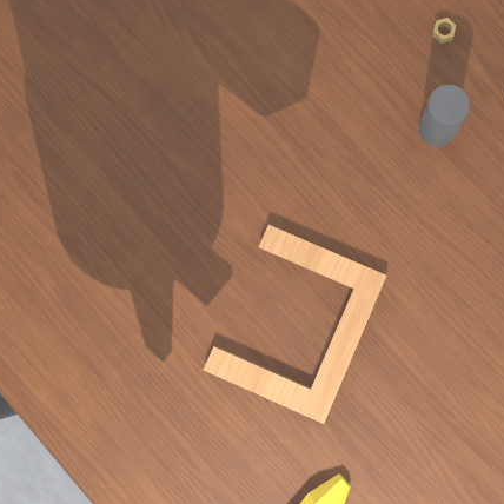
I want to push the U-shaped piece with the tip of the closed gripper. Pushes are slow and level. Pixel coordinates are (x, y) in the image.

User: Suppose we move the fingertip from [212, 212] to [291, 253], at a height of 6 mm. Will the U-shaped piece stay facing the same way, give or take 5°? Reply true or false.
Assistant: false
